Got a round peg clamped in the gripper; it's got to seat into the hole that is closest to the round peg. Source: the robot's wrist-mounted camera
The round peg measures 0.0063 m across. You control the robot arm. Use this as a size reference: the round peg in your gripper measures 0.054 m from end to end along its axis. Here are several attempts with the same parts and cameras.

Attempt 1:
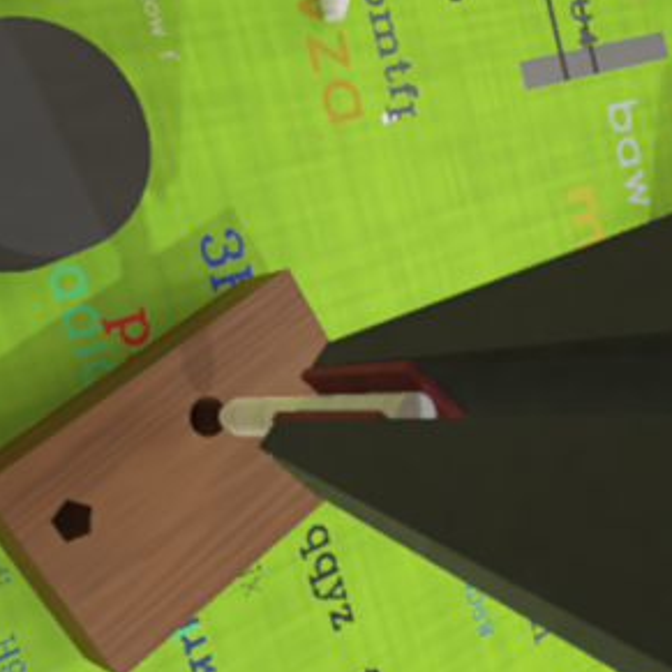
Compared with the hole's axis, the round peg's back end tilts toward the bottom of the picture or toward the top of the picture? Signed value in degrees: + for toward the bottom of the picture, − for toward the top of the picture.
0
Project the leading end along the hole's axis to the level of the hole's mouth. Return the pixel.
(208, 416)
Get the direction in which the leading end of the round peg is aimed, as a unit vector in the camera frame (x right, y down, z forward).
[-0.55, 0.00, 0.83]
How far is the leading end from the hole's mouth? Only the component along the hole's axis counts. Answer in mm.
8.6 mm

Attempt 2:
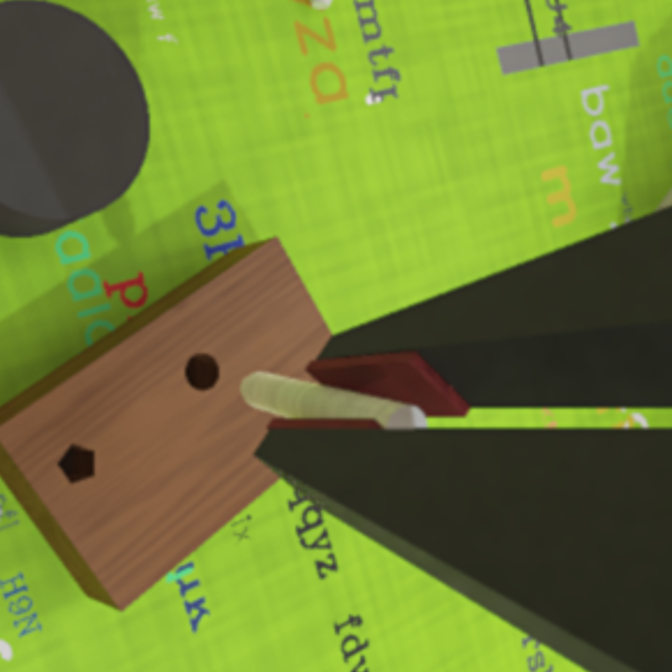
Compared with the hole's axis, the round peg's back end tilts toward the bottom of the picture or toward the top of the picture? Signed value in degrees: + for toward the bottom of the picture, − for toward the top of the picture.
+7
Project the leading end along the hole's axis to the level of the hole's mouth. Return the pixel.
(193, 389)
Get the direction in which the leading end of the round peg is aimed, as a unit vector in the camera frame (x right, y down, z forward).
[-0.46, -0.13, 0.88]
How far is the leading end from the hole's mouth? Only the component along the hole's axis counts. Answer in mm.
23.5 mm

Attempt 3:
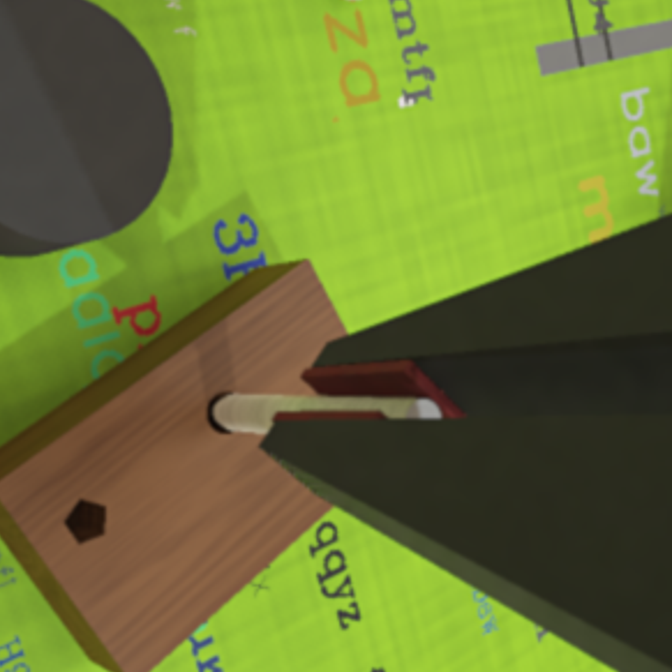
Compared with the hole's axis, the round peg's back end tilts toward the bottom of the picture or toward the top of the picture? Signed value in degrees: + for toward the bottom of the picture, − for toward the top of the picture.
0
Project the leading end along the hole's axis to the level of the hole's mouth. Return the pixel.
(223, 411)
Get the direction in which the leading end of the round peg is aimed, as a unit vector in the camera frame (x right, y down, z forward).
[-0.59, -0.03, 0.81]
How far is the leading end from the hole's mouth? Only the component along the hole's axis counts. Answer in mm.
0.2 mm

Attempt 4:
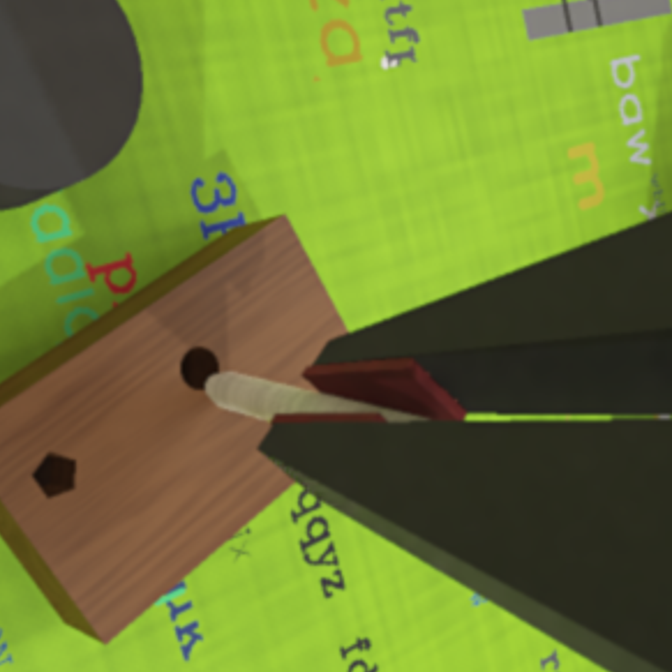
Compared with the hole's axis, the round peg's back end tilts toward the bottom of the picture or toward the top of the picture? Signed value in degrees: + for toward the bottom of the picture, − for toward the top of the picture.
+9
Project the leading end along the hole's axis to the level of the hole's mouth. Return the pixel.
(213, 386)
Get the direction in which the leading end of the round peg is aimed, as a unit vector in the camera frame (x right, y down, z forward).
[-0.65, -0.17, 0.74]
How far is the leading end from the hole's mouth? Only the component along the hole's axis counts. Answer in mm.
0.5 mm

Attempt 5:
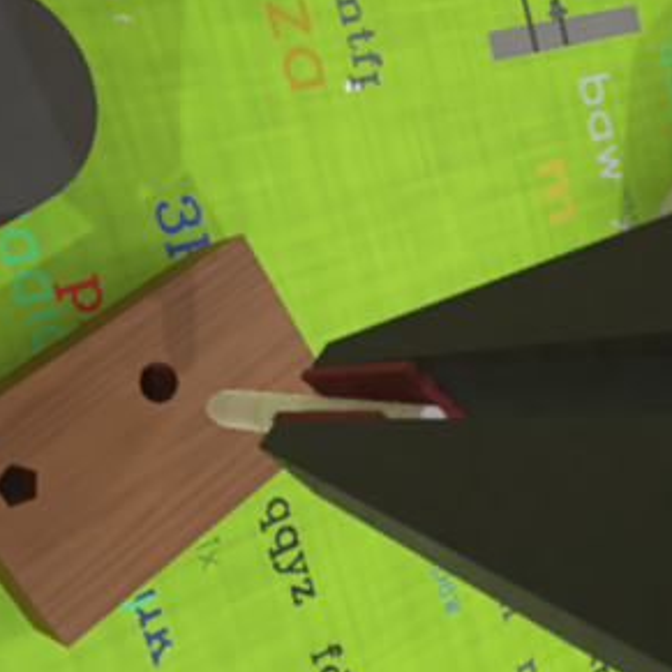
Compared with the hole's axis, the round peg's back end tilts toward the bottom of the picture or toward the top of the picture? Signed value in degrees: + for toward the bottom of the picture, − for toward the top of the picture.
+4
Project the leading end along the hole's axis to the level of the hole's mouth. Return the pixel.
(189, 407)
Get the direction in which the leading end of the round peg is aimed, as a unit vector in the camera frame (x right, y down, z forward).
[-0.63, -0.06, 0.77]
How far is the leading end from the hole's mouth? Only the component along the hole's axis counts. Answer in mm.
10.9 mm

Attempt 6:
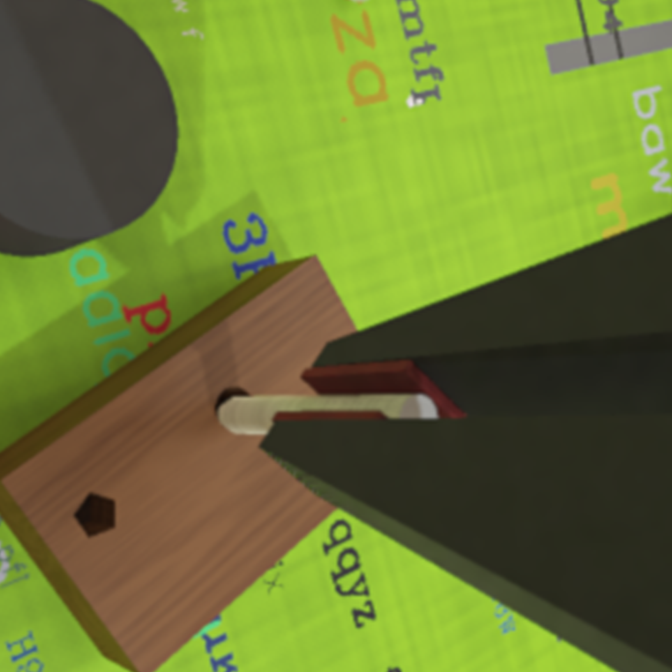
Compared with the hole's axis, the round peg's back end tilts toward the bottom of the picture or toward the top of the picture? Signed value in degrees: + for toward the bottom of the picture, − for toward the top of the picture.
0
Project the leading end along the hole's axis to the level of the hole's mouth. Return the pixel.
(228, 414)
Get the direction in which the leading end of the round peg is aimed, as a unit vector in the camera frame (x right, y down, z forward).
[-0.56, -0.01, 0.83]
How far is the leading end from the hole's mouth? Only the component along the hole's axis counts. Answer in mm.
0.2 mm

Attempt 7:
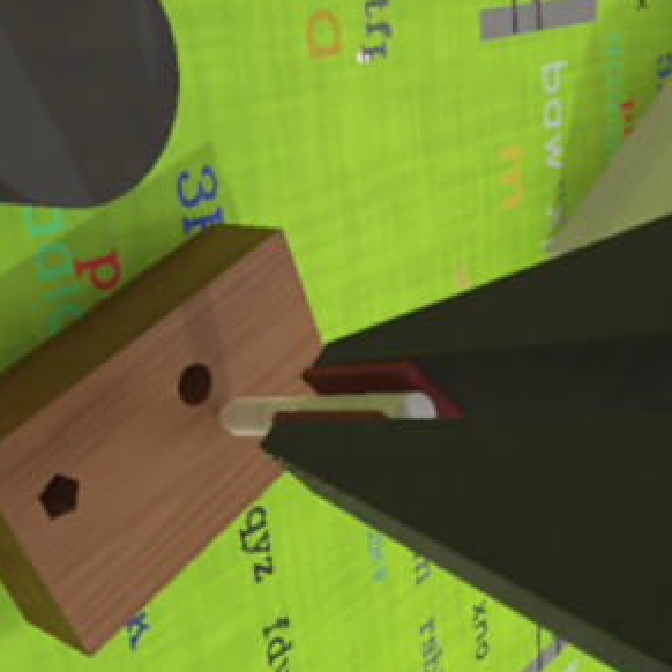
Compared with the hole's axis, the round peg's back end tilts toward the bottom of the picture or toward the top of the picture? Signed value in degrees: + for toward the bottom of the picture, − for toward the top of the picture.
-7
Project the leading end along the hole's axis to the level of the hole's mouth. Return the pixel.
(221, 414)
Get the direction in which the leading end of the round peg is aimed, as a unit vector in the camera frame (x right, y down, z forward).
[-0.55, 0.00, 0.83]
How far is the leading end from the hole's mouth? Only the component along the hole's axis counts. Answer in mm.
2.3 mm

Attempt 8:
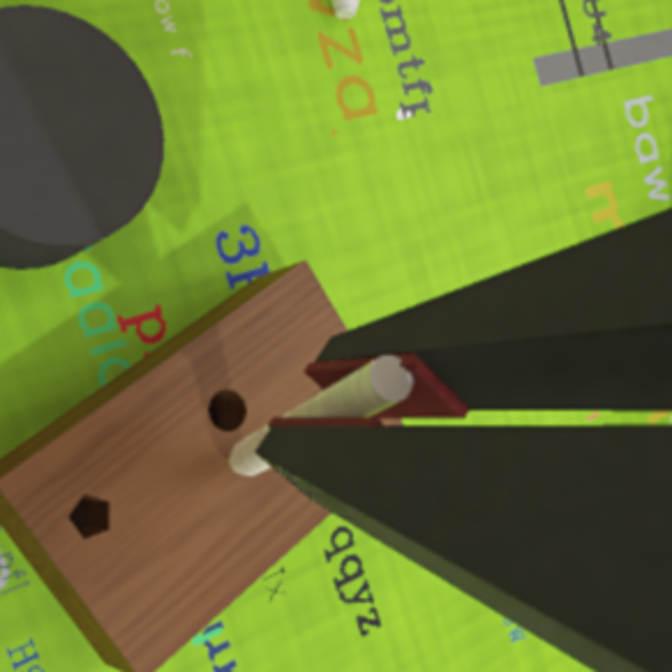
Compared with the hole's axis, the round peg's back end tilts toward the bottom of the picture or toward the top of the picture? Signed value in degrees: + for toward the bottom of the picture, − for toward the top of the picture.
-11
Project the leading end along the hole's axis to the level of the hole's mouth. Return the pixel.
(232, 462)
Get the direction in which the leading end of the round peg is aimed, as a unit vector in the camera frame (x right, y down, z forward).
[-0.45, 0.24, 0.86]
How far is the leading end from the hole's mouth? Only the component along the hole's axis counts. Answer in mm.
3.2 mm
